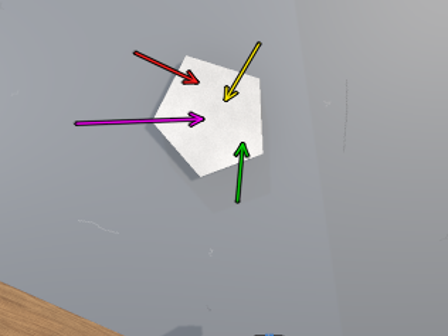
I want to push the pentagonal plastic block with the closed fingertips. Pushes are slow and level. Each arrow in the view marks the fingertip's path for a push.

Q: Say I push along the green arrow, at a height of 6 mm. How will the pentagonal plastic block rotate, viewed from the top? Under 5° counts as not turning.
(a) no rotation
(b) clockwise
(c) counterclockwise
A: c
